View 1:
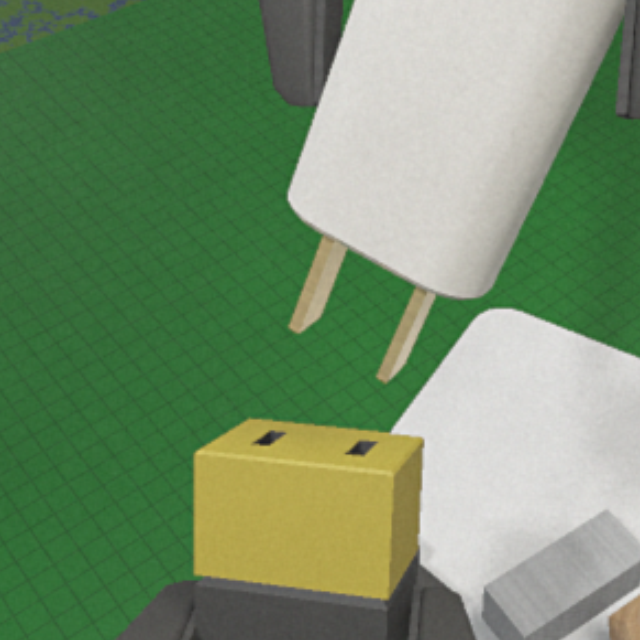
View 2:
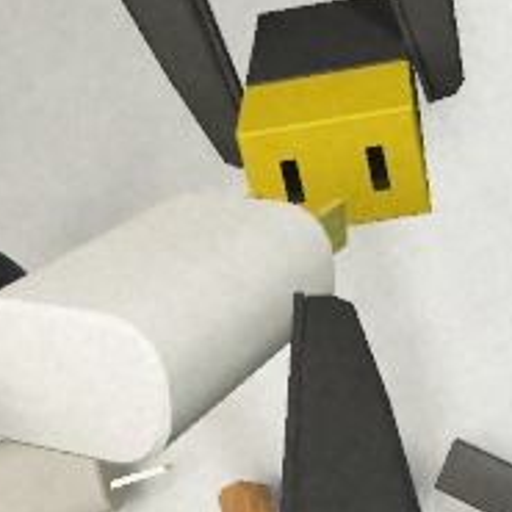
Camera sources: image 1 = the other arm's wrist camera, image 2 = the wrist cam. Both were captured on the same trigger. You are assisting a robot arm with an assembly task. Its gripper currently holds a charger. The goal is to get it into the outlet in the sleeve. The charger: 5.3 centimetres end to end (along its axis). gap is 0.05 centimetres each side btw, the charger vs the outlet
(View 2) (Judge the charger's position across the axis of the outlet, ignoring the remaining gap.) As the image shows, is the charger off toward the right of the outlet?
No
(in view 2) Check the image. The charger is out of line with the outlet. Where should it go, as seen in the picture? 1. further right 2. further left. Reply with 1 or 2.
1
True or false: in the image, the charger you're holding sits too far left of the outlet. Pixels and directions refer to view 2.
True
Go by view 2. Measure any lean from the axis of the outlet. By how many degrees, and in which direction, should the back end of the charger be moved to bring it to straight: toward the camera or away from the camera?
9°, away from the camera
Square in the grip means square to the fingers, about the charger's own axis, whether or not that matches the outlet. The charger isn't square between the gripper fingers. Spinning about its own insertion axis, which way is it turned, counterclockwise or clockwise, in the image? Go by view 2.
counterclockwise
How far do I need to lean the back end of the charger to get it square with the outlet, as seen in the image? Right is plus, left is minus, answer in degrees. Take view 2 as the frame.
26°
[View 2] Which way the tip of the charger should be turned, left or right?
It should be turned to the left.
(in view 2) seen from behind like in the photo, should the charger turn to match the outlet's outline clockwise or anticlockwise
anticlockwise
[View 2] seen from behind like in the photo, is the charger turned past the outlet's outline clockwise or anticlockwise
clockwise
